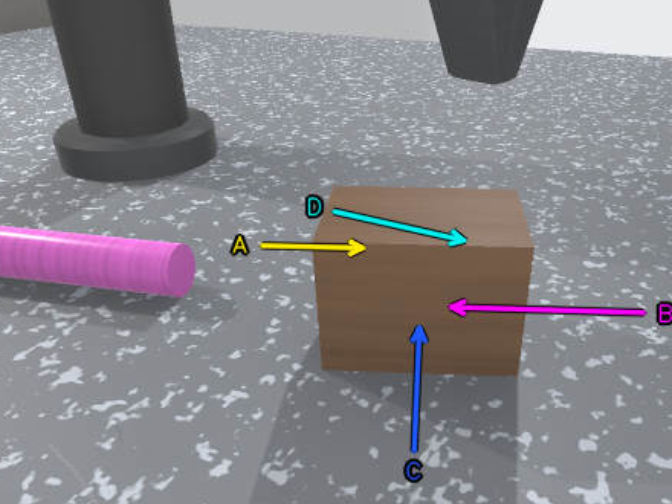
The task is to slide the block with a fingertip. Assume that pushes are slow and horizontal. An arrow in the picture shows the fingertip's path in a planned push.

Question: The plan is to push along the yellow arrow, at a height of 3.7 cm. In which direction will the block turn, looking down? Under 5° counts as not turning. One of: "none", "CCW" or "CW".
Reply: CCW
